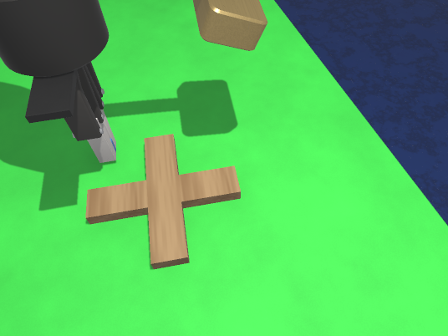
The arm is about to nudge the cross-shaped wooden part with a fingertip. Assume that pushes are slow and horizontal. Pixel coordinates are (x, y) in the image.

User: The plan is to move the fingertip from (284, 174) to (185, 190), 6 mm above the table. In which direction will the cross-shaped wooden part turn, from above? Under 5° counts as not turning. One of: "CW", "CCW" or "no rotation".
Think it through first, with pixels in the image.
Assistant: In the image, it goes mostly left.
The center of mass is at (164, 194).
The push's line passes through the center of mass.
Pushing left, through the center of mass, slides it with almost no turn.
Answer: no rotation
